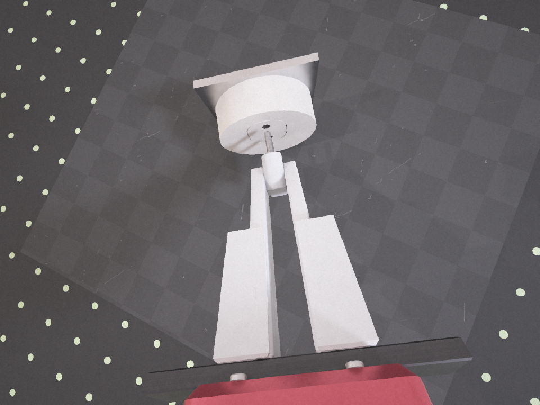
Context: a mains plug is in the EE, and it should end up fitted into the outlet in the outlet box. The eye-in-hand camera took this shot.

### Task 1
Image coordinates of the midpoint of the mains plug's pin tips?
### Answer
(268, 137)
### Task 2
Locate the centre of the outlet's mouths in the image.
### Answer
(267, 132)
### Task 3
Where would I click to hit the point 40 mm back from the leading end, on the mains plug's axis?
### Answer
(277, 190)
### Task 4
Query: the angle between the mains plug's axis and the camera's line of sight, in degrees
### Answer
67°
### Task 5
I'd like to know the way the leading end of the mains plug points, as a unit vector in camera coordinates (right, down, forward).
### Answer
[-0.16, -0.98, 0.12]
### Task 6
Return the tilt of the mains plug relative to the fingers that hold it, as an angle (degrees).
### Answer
41°
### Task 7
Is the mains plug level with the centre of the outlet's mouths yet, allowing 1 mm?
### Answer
No
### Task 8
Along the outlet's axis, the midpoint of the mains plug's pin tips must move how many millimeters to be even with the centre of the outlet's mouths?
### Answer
6 mm
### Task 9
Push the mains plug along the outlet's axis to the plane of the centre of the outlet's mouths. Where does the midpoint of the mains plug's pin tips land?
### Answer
(267, 129)
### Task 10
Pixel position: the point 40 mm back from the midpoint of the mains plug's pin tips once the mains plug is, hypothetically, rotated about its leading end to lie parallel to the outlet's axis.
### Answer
(277, 190)
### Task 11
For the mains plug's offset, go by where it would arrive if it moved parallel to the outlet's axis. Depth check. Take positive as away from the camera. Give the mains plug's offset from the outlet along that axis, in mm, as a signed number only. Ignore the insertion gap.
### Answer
-4
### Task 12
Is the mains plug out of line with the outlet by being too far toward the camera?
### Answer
Yes
